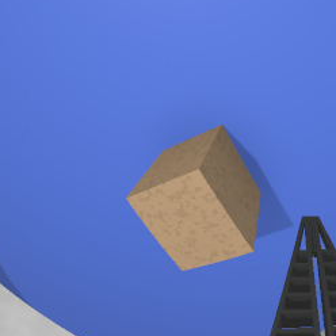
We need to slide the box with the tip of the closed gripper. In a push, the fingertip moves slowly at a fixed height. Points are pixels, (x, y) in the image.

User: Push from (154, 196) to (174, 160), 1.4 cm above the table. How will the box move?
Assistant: It slides, and turns clockwise by about 35° (seen from above).
